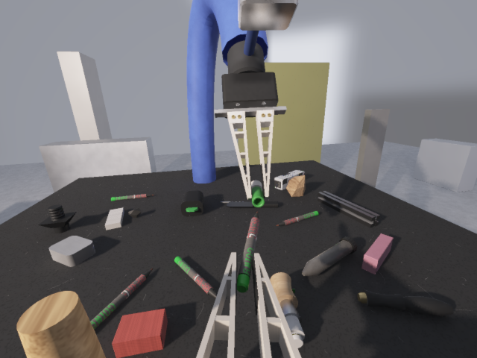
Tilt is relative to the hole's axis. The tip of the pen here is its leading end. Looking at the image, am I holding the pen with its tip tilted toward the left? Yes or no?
No
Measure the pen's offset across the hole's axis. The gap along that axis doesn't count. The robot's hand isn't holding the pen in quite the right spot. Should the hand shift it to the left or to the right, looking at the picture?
It should shift it to the right.
